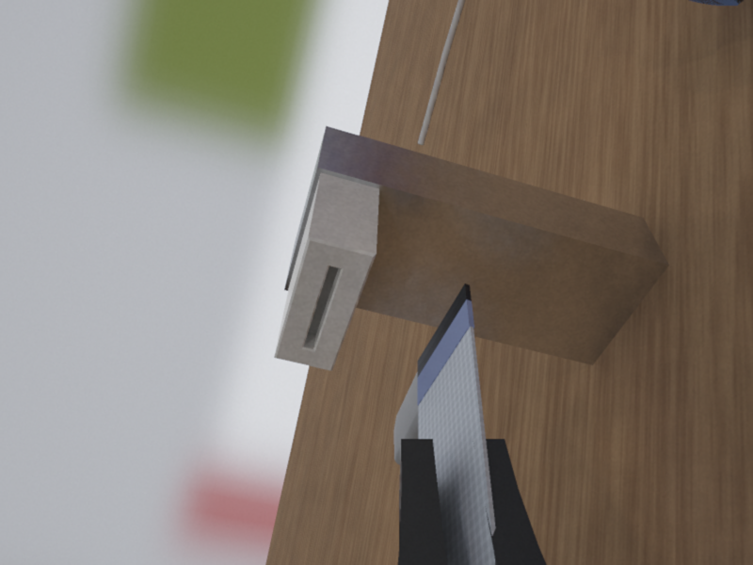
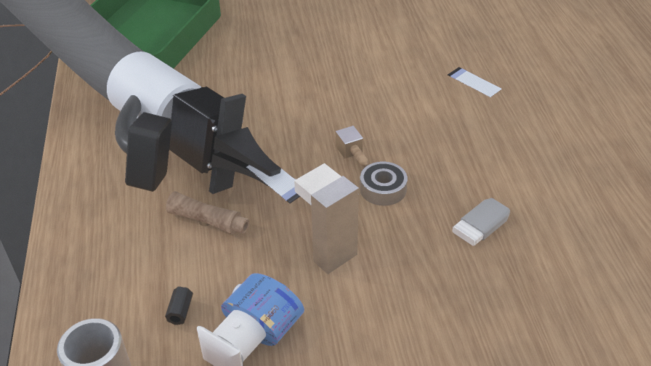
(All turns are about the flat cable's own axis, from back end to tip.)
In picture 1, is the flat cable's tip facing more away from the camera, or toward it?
Away

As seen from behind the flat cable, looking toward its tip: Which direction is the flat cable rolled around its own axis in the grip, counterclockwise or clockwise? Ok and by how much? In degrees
Clockwise, 21 degrees

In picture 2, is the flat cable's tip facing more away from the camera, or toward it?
Toward
